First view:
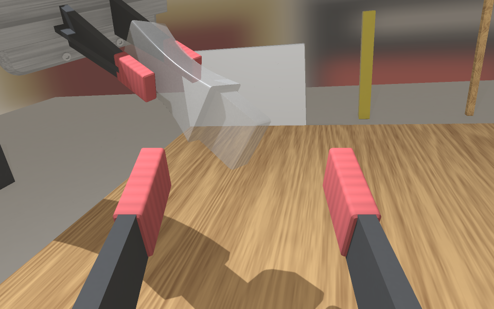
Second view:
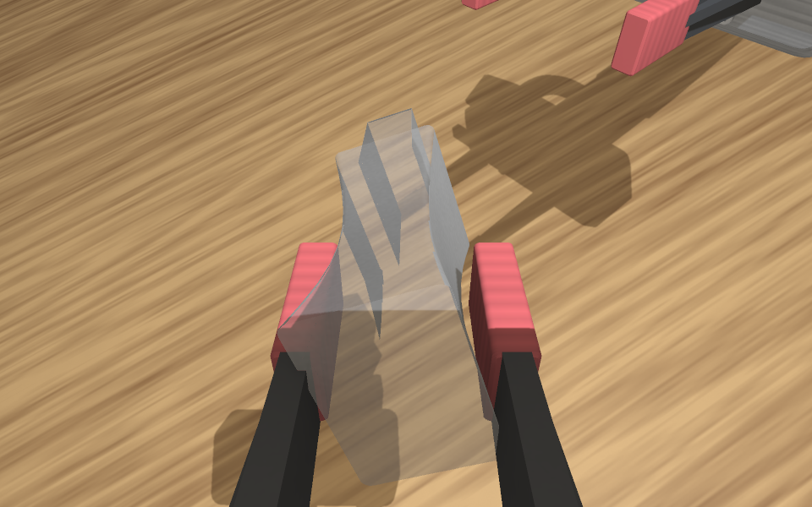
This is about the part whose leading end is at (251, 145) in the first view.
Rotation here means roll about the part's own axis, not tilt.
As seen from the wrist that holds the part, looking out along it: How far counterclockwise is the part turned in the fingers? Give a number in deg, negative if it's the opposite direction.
18
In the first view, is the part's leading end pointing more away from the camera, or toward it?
Toward
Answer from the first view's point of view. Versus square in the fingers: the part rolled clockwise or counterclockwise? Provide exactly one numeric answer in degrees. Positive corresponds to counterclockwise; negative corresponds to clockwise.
-18
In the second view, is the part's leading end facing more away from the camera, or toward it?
Away
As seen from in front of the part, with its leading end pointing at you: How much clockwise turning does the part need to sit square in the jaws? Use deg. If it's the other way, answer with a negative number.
-18
